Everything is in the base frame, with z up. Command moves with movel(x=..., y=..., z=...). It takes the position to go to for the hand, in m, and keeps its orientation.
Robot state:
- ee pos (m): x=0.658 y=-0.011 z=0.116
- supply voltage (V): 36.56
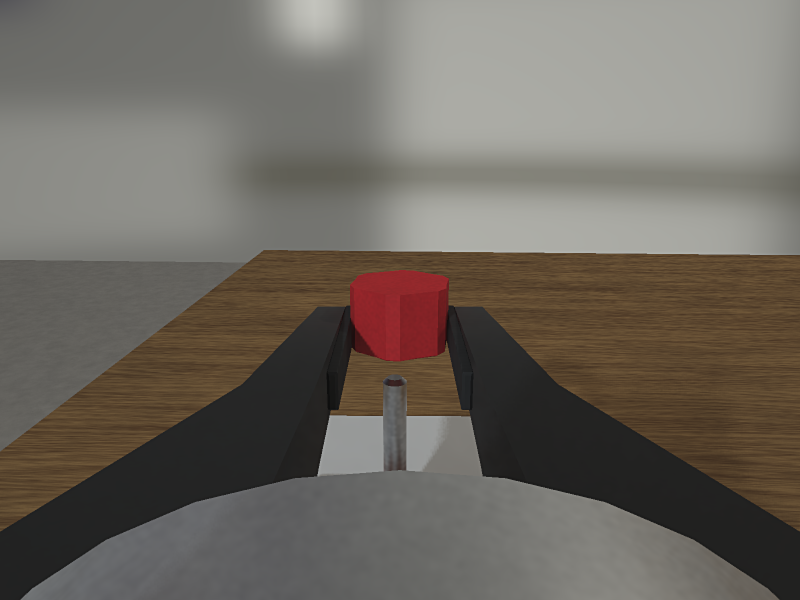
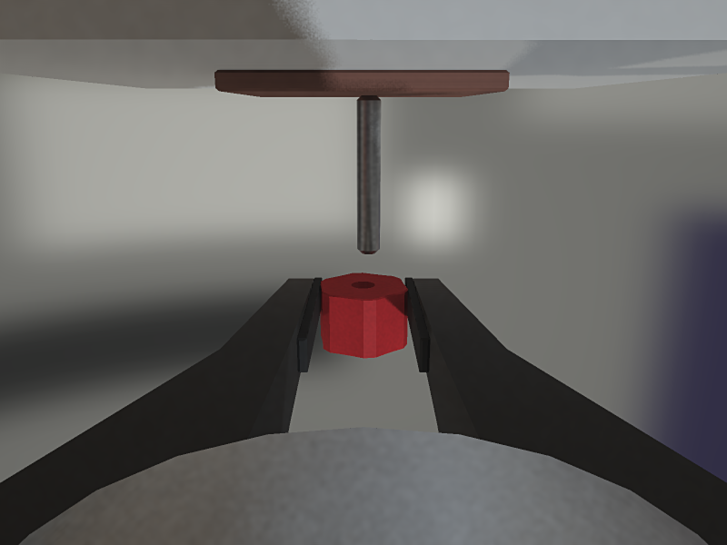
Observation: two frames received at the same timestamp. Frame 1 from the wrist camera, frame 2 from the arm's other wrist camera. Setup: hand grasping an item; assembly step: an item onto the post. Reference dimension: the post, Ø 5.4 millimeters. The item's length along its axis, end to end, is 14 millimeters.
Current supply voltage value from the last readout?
36.56 V
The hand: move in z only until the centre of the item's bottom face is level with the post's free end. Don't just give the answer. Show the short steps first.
Now at x=0.658 y=-0.011 z=0.116
Move by x=0.000 y=0.000 z=-0.008
x: 0.658 + 0.000 = 0.658
y: -0.011 + 0.000 = -0.011
z: 0.116 - 0.008 = 0.108
Final answer: movel(x=0.658, y=-0.011, z=0.108)
